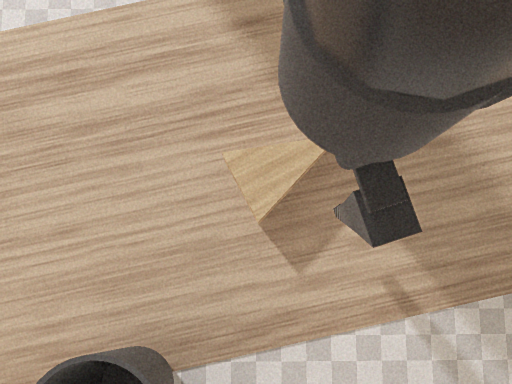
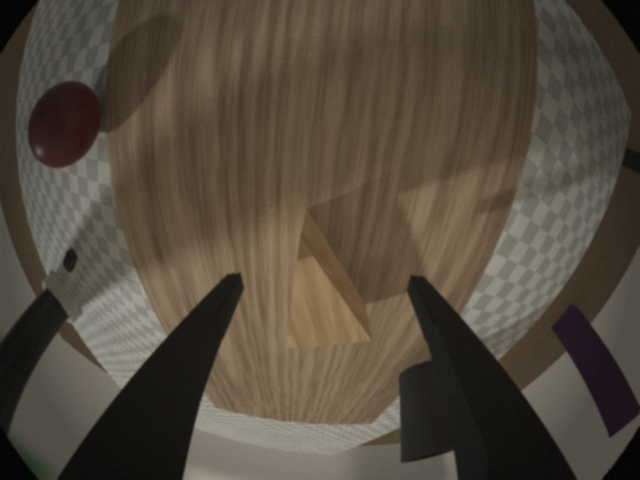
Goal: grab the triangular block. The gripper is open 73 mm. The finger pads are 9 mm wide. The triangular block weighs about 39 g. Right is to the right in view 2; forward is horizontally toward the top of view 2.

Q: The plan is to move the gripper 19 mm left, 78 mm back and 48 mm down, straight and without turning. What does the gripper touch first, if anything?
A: The triangular block
